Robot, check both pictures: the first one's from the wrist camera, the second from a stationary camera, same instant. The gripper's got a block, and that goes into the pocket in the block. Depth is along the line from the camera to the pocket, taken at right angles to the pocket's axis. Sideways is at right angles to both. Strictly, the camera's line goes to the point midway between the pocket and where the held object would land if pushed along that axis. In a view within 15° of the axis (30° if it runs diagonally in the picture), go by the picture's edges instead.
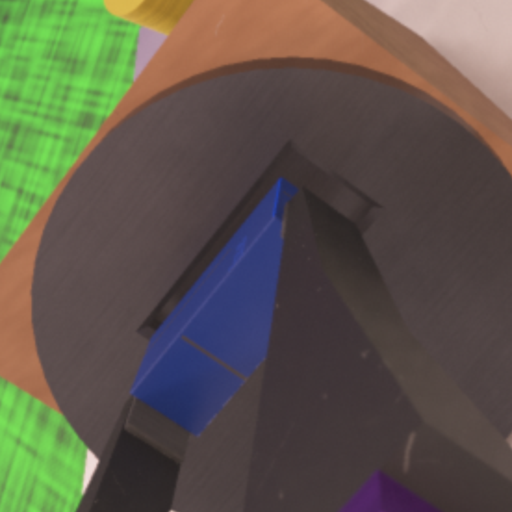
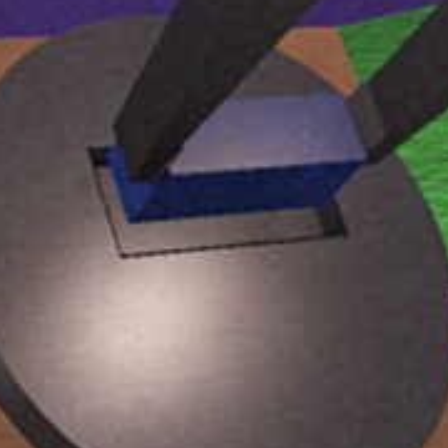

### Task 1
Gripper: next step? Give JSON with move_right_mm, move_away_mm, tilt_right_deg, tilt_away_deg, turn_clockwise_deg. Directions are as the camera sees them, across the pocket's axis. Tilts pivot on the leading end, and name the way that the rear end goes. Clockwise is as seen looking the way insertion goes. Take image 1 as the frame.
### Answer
{"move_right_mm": 2.7, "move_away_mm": -1.4, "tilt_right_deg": 1, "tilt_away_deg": 0, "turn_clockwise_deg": 0}
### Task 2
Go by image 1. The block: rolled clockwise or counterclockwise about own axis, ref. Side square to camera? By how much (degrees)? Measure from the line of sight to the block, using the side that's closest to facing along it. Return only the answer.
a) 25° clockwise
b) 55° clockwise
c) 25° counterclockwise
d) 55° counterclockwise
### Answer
a
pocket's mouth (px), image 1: [258, 271]
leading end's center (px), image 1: [245, 280]
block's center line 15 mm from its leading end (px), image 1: [238, 310]
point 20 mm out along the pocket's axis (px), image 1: [251, 311]
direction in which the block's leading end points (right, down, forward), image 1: [0.00, -0.25, 0.97]
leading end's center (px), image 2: [215, 181]
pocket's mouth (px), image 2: [220, 193]
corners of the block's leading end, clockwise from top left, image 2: [105, 154], [297, 140], [321, 207], [127, 225]
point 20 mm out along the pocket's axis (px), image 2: [258, 152]
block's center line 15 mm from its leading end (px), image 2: [243, 150]
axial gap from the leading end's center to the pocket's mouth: 3 mm
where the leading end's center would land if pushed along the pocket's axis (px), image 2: [209, 187]
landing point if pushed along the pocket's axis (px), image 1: [246, 274]
